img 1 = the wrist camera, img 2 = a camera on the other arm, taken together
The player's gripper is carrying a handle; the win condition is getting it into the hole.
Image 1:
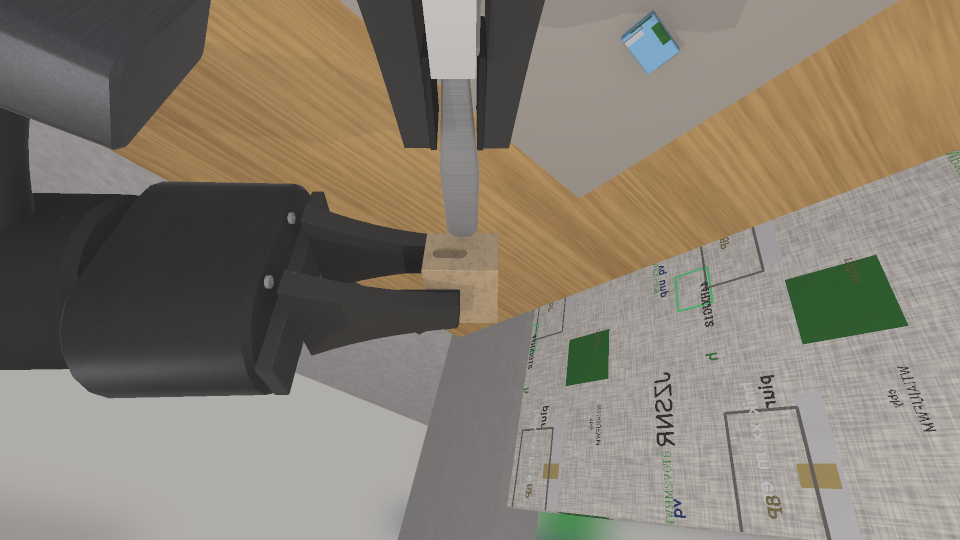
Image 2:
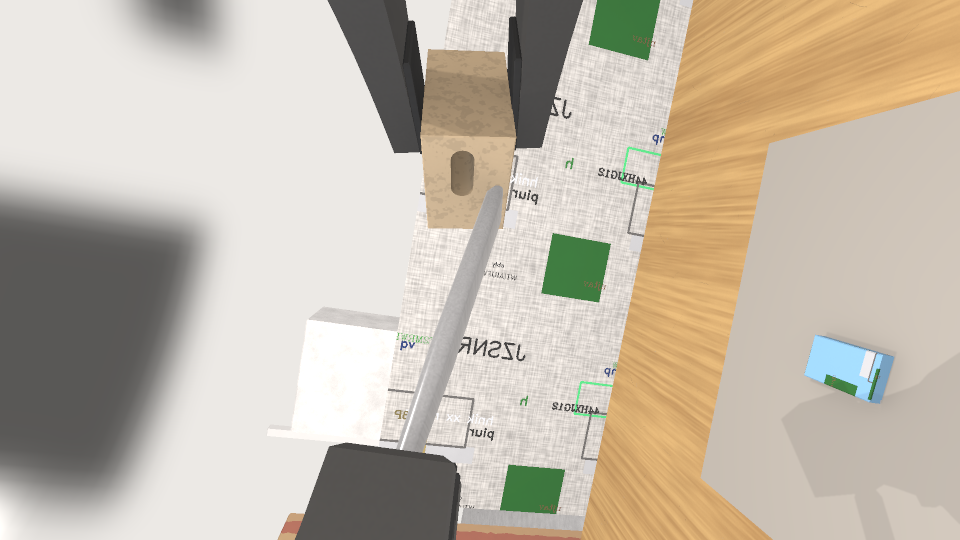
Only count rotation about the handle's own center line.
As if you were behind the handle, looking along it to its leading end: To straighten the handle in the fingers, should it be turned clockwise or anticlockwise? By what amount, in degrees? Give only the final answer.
0°
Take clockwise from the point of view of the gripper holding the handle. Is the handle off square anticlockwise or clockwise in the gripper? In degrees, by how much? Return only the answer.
0°
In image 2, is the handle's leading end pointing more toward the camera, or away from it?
away
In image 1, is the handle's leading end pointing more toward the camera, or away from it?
away
